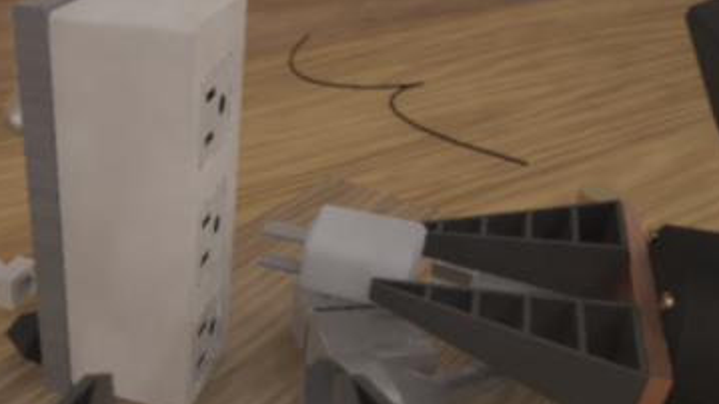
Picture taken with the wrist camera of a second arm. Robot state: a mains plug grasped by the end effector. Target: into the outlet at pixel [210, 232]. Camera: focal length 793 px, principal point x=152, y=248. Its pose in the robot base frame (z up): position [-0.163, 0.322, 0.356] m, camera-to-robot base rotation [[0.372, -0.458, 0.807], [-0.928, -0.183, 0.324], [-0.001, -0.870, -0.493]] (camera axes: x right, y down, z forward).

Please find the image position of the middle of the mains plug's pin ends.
x=266, y=235
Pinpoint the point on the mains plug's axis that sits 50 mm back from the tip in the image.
x=415, y=268
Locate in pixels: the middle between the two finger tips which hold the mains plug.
x=377, y=260
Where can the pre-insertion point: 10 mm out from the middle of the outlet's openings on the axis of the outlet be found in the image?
x=242, y=238
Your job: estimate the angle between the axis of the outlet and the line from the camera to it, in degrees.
75°
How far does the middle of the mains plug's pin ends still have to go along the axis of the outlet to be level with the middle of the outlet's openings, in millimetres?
10 mm
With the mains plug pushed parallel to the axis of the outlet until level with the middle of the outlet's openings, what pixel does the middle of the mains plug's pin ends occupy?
x=238, y=230
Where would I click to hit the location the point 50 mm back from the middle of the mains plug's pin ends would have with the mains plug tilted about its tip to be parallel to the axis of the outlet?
x=416, y=263
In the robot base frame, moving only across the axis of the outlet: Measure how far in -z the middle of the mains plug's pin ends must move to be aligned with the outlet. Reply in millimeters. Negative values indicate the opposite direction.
-16
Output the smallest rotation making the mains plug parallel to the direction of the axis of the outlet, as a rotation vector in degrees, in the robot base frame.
[-1, 0, 2]
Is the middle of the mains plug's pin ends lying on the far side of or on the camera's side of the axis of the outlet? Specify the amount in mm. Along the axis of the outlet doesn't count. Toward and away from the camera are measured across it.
Unclear from this view: probably between 29 mm to the far side and 40 mm to the far side. I'd look again from closer, or from another side.
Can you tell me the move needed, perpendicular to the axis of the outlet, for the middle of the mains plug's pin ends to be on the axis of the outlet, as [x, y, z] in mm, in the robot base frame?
[-32.9, 0.0, 15.9]
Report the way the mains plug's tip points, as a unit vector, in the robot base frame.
[0.03, 1.00, 0.02]
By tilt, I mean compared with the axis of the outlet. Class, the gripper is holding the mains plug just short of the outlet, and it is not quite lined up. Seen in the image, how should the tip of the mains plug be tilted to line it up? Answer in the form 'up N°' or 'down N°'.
down 2°
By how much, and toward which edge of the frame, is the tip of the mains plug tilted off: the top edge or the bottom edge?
2° toward the top edge
